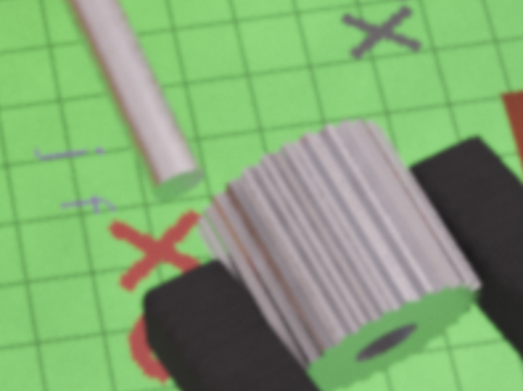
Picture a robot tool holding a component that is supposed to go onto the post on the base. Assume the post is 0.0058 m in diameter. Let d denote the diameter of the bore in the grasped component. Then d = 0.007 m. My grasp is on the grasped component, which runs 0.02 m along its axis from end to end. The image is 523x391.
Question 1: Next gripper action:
Swing the component's tail end 4° left and 2° toward the camera, pivoting on its leading end. Shift the component 10.4 mm left and 3.7 mm toward the camera. Then guide it straight on.
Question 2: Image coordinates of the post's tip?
(178, 185)
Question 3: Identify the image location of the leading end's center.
(289, 181)
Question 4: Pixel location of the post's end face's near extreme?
(173, 175)
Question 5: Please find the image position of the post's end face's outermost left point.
(153, 197)
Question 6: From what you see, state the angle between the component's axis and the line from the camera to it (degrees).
71
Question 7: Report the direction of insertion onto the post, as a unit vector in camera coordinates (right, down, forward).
[-0.36, -0.85, 0.39]
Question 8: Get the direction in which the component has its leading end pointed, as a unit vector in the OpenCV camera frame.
[-0.43, -0.83, 0.36]
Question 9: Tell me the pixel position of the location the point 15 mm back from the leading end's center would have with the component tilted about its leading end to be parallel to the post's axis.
(350, 304)
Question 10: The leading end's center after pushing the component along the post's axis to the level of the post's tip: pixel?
(275, 153)
